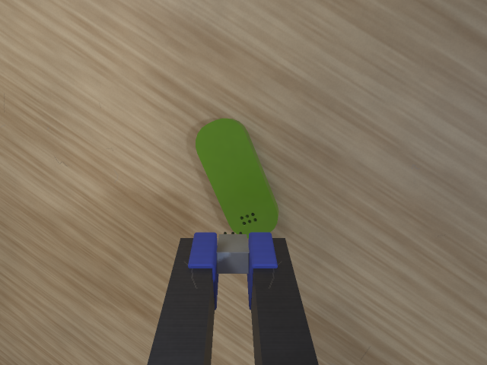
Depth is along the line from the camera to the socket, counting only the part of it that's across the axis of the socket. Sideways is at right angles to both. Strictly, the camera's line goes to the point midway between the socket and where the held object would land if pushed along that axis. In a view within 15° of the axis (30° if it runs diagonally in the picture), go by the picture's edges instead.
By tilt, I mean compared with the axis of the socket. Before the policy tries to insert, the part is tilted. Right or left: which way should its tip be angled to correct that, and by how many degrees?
Right, 10 degrees
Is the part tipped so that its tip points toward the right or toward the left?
Its tip points toward the left.
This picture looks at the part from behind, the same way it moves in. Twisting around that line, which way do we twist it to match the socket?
Counterclockwise.
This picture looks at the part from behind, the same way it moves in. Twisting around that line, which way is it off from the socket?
Clockwise.
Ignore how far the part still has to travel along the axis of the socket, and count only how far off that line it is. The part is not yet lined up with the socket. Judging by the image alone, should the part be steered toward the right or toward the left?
Toward the right
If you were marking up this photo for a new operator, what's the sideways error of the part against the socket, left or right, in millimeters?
Left, 3 mm
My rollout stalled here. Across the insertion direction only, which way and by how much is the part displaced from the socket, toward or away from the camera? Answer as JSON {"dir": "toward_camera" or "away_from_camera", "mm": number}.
{"dir": "toward_camera", "mm": 3}
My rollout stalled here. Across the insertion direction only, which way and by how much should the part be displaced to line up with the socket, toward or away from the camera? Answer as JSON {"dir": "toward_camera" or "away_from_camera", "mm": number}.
{"dir": "away_from_camera", "mm": 3}
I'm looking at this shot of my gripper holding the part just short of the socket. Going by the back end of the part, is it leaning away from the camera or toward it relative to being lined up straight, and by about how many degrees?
Toward the camera, 11°
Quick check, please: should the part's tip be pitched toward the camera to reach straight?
Yes
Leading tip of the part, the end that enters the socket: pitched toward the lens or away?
Away
